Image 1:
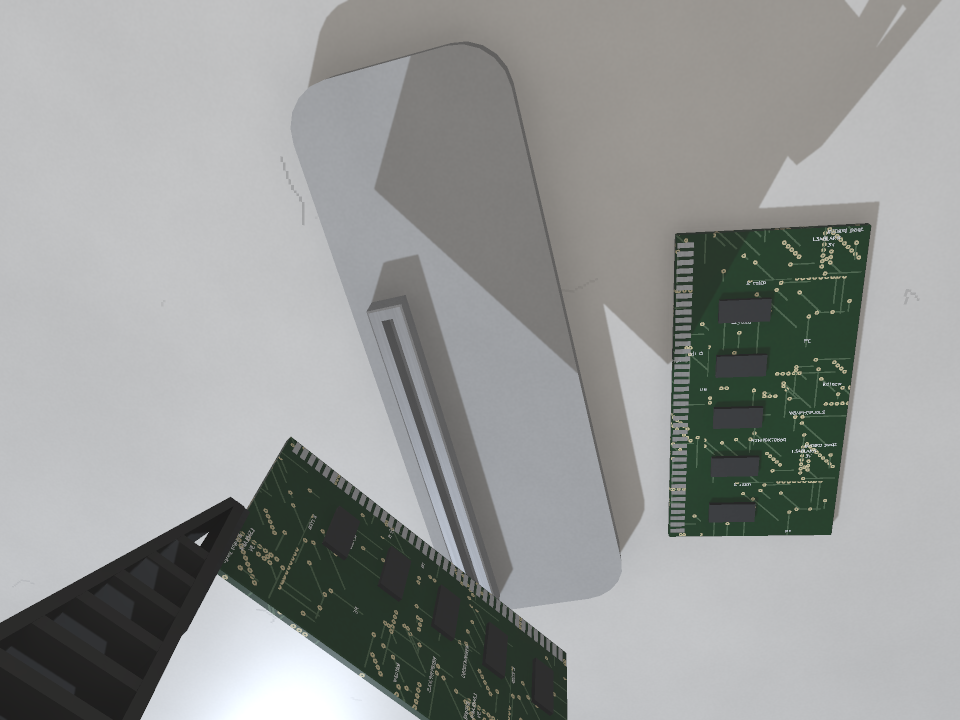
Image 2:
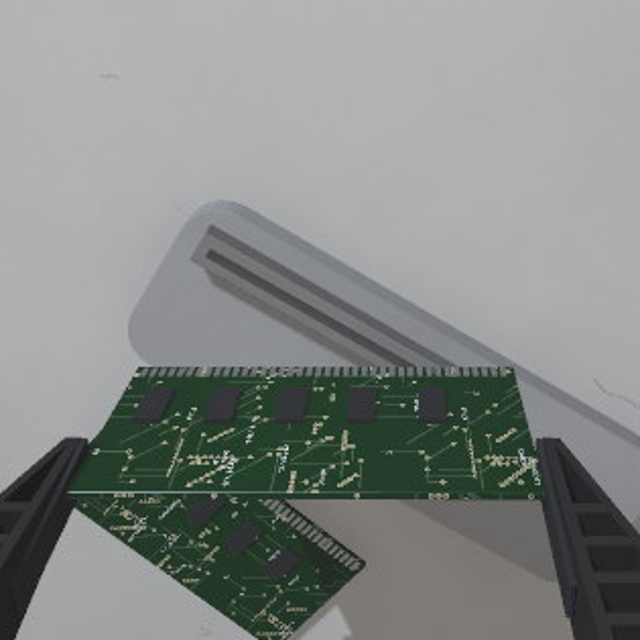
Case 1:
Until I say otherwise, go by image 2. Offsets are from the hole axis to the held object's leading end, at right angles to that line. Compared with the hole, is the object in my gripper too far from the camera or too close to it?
It's too close to the camera.
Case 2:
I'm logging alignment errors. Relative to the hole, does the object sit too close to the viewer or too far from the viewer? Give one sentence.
It sits too close to the viewer.
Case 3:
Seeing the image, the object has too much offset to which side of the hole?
The left
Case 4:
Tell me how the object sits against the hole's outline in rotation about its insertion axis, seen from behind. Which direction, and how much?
Counterclockwise, 33 degrees
